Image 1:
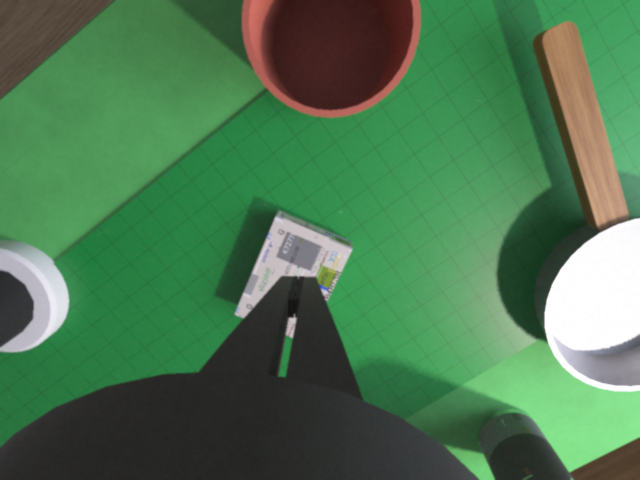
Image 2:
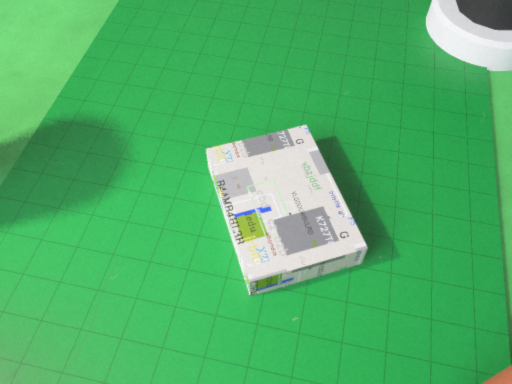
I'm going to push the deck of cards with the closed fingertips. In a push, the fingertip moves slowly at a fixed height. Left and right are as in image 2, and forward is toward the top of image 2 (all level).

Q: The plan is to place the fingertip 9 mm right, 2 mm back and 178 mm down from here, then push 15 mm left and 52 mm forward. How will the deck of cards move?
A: It slides, and turns counterclockwise by about 20° (seen from above).
